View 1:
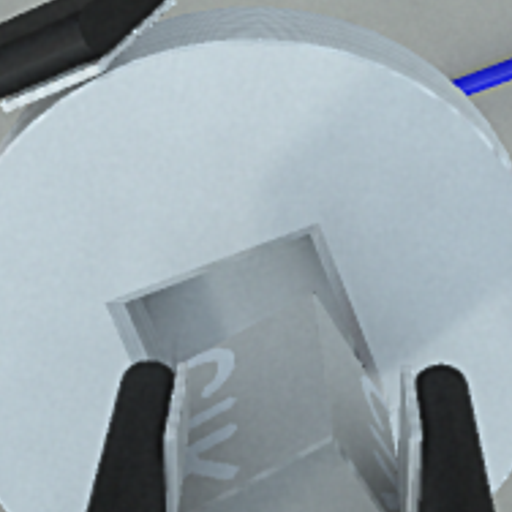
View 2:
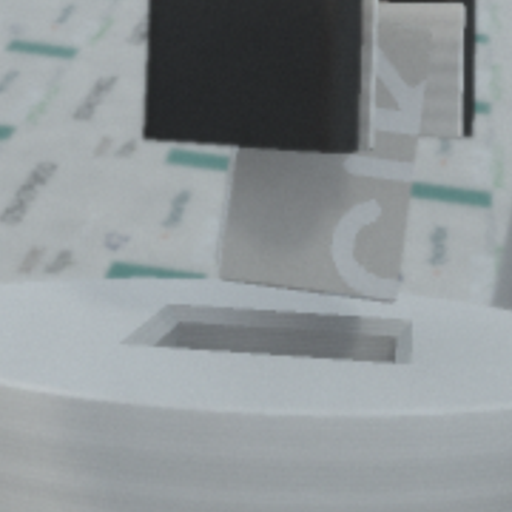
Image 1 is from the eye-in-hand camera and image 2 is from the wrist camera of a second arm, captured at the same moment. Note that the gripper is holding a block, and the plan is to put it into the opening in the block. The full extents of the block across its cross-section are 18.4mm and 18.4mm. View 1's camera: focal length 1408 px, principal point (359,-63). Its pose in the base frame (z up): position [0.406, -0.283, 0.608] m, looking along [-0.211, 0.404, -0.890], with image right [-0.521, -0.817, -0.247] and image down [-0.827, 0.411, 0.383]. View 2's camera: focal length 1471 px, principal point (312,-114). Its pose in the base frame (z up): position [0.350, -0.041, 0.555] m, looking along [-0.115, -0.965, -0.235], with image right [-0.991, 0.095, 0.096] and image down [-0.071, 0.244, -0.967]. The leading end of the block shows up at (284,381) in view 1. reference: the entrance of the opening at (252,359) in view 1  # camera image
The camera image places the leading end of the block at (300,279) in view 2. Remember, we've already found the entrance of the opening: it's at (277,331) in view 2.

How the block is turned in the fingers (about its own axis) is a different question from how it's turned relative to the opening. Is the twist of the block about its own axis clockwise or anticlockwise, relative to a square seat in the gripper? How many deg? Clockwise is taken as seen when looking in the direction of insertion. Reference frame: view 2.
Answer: anticlockwise, 30.8 degrees
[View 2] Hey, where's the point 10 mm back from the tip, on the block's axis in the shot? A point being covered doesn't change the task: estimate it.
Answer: (313,186)
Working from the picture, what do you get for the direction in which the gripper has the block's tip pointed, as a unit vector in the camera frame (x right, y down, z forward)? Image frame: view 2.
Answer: [-0.14, 0.98, -0.13]
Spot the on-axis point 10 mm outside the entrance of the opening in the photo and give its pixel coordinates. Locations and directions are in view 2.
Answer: (283,234)
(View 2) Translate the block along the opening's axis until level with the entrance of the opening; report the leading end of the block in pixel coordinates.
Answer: (297,327)
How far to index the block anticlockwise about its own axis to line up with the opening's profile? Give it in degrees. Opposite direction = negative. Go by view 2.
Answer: -9.1
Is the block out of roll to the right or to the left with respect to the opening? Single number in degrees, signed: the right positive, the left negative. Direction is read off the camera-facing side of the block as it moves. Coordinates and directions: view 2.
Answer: 9.1
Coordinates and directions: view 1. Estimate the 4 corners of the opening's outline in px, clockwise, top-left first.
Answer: (122,309), (310,239), (378,407), (196,475)
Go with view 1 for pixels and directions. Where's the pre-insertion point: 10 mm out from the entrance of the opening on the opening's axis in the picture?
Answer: (252,401)
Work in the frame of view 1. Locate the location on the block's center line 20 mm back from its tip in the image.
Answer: (294,489)
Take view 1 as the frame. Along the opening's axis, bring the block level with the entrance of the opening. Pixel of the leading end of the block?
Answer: (284,361)
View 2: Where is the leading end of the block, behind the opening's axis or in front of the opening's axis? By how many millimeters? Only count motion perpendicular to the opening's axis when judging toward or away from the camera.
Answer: behind, 3.4 mm
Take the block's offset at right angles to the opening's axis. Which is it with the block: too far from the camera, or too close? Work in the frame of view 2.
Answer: Too far from the camera, 3.4 mm.
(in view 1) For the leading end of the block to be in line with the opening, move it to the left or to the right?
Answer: left
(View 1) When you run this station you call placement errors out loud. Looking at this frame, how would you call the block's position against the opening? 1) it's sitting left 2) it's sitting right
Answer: 2
